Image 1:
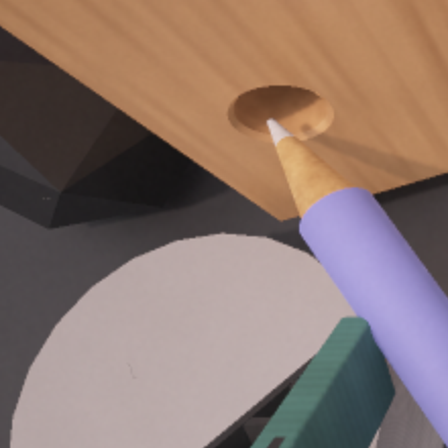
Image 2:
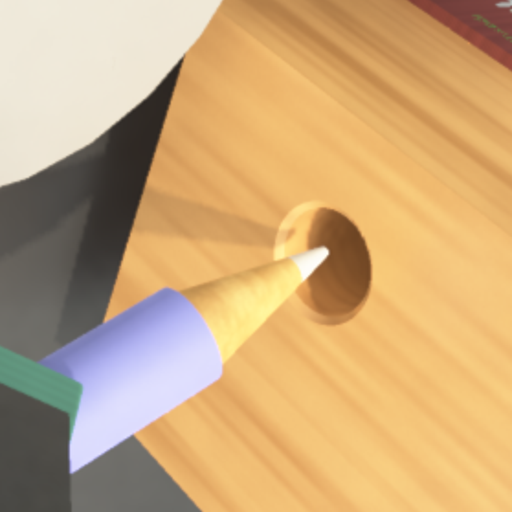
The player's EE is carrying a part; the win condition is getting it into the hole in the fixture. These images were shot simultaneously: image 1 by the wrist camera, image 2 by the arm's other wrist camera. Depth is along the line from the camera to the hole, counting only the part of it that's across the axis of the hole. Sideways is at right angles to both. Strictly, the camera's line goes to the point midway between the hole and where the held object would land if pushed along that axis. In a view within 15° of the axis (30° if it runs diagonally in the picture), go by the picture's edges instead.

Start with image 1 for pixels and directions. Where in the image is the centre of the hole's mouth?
(282, 115)

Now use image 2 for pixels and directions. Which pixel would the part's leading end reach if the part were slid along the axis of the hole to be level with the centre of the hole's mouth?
(326, 250)

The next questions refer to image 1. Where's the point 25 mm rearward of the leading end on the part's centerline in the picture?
(336, 214)

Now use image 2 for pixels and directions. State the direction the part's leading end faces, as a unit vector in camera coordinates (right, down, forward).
[0.79, -0.51, 0.33]

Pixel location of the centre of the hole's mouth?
(321, 264)

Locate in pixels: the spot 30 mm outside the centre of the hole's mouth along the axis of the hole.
(174, 312)

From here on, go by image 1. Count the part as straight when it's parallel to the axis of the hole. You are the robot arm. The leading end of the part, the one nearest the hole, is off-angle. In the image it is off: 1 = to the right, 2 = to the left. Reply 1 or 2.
2

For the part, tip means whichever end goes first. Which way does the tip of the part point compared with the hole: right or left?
Left

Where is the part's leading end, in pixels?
(271, 121)

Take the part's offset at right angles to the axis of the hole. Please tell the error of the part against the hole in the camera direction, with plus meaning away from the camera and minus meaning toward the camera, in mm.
+1 mm

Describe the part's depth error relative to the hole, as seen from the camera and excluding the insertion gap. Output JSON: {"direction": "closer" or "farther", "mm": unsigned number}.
{"direction": "farther", "mm": 1}

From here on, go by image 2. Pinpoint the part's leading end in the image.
(324, 250)

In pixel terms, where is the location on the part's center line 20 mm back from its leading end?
(219, 316)

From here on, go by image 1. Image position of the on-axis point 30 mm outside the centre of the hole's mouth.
(306, 252)

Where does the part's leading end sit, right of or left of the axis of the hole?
Left

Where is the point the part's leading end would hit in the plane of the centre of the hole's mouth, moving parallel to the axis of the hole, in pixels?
(270, 119)

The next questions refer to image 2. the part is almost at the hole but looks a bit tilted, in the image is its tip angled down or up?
its tip is angled up.

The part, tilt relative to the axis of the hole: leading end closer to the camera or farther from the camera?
Closer

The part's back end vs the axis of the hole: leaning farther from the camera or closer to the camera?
Farther
